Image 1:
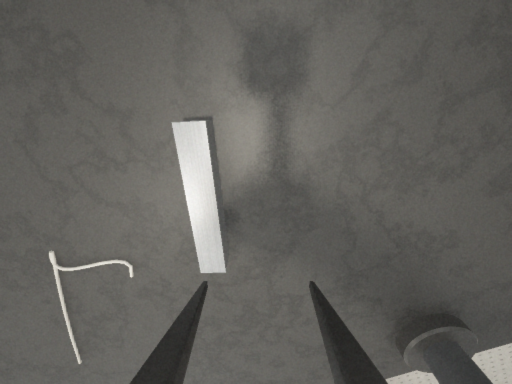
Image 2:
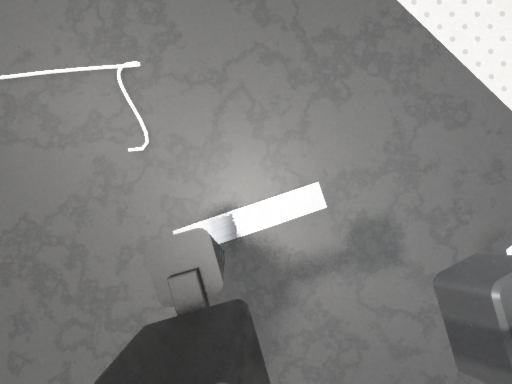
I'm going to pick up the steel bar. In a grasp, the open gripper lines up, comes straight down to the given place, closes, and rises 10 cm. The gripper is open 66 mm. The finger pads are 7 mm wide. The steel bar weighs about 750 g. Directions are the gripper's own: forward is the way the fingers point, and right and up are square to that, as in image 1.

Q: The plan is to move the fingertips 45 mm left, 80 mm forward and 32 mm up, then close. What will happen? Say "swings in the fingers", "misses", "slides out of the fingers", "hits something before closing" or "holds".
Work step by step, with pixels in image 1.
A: Open fingertips: (176, 192) and (245, 192)
Their height above the table: 6 mm
Way in: clear.
The fingers overlap it by 20 mm from their tips.
Width at the pads: 25 mm
Once gripped, the pads press on it head-on.
Weight: about 750 g
Center of mass: (206, 202), 6 mm horizontally from the middle of where it's gripped
The pads can hold that.
Answer: holds

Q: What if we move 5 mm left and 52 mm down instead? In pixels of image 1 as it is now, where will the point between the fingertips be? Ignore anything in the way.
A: (251, 336)

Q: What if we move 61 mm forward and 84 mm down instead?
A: (258, 298)

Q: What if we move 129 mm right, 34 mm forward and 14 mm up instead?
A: (425, 236)
